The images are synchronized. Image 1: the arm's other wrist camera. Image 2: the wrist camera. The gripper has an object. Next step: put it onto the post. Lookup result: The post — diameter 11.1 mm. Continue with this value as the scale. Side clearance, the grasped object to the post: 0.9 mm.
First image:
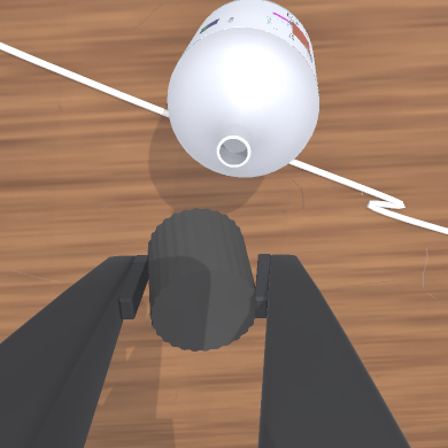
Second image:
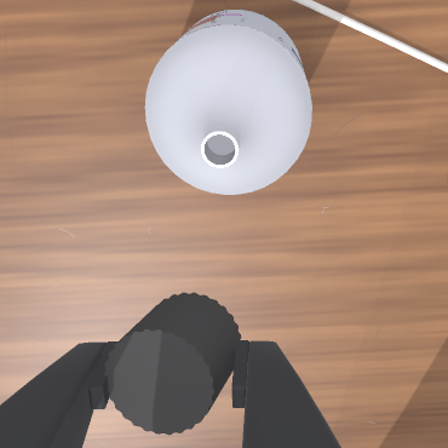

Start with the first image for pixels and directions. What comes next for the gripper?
Tilt the object's back end 13° left and 5° to the near side, pivoting on its leading end. Shift the object 3.5 mm right and 13.0 mm to the far side. Then guide it straight on.
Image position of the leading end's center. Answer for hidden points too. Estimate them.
[196, 247]
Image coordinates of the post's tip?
[233, 152]
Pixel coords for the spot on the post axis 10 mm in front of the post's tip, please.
[231, 164]
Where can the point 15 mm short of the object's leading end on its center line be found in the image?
[203, 299]
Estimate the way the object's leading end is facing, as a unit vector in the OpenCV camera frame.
[-0.21, -0.52, 0.83]
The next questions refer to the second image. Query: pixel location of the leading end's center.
[193, 339]
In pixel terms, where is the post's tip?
[219, 149]
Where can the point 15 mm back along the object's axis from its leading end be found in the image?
[165, 374]
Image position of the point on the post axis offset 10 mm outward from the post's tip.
[217, 159]
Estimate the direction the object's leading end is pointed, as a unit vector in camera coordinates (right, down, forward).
[0.19, -0.28, 0.94]
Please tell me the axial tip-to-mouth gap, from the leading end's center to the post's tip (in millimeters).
84.4 mm
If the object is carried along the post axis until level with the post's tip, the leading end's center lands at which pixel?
[221, 194]
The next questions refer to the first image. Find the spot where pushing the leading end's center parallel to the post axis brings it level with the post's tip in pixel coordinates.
[231, 111]
